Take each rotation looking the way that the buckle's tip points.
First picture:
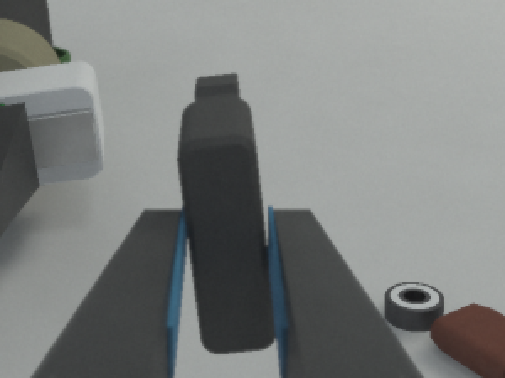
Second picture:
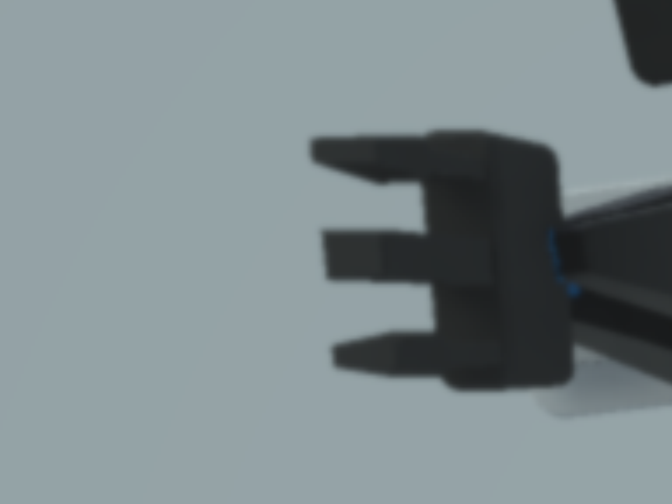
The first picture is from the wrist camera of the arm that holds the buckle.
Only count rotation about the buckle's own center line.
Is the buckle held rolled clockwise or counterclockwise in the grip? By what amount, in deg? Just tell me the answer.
6.3 degrees counterclockwise
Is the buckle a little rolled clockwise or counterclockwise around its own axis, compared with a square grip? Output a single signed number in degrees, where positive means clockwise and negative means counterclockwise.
-6.3
